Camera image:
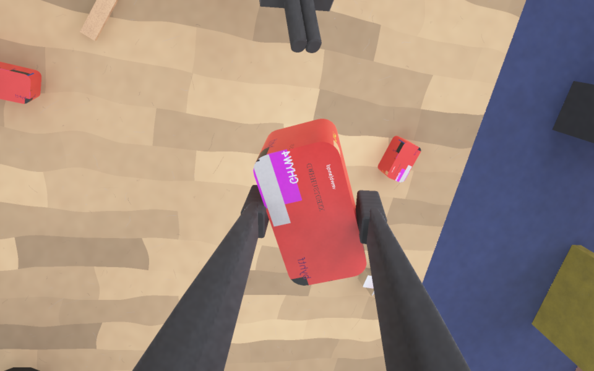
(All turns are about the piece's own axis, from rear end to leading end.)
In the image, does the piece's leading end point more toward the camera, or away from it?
away
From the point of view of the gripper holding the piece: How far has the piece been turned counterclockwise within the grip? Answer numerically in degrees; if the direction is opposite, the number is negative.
17
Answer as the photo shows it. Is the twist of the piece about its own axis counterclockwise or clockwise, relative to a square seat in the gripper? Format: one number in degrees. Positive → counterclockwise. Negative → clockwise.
17
